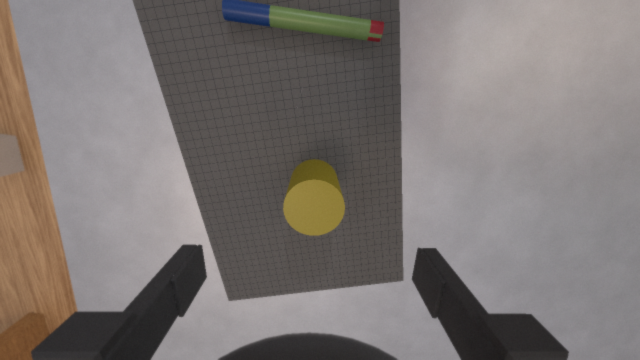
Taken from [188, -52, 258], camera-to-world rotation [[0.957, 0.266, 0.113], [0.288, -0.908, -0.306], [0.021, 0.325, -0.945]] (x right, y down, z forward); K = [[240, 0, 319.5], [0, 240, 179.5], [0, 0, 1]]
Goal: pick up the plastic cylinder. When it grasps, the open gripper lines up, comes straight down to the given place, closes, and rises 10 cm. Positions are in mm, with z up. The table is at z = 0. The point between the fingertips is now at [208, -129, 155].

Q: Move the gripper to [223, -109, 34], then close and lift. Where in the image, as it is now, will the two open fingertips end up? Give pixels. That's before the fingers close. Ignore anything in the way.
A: [277, 166] and [386, 169]

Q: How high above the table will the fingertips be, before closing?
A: 34 mm

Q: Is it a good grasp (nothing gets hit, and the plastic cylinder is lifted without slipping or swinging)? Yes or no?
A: No
